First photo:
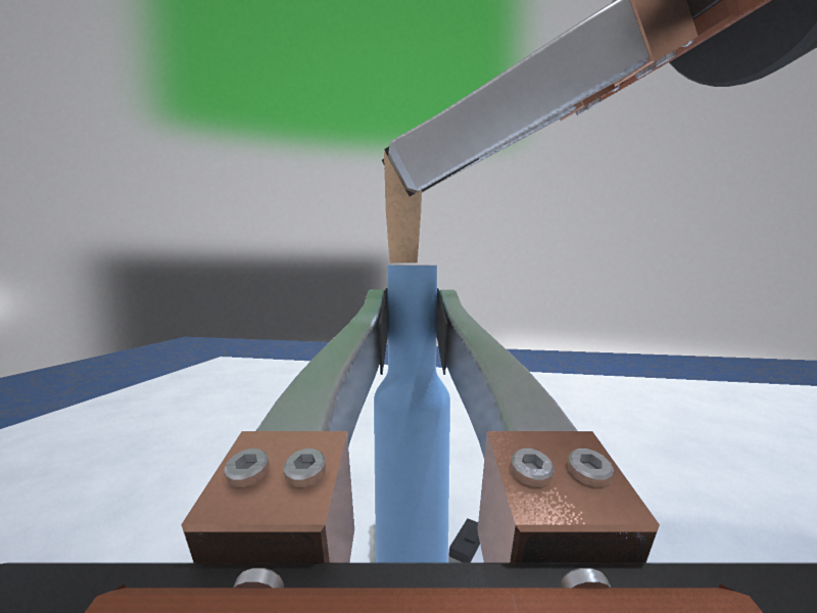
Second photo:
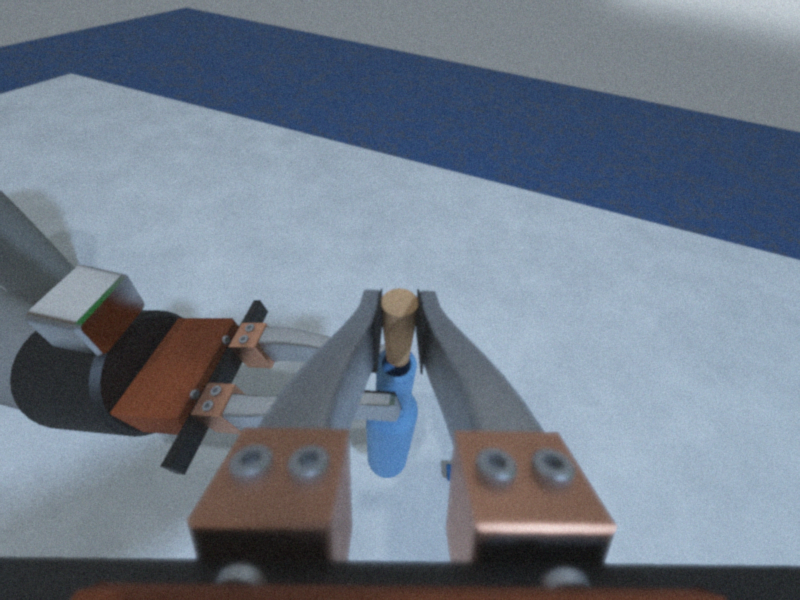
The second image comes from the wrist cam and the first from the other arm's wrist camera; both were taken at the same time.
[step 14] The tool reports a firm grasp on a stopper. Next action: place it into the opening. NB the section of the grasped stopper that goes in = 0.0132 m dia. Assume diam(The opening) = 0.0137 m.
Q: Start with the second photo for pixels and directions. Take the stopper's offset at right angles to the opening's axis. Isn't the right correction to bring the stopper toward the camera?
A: Yes
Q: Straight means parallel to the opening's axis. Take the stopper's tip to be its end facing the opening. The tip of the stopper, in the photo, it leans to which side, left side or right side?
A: right
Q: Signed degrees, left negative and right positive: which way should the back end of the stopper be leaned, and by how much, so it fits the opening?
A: +2°
